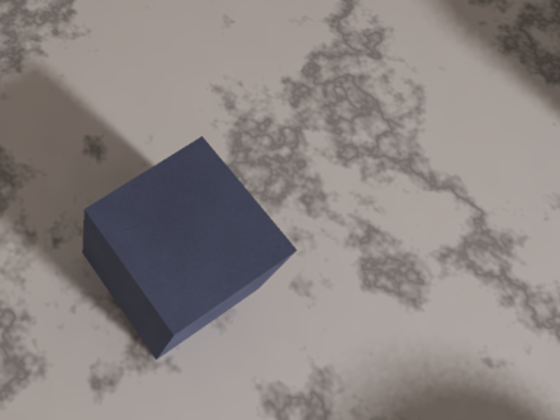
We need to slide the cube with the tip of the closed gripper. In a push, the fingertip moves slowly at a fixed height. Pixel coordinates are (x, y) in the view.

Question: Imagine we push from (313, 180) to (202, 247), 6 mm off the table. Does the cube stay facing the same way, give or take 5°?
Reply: Yes
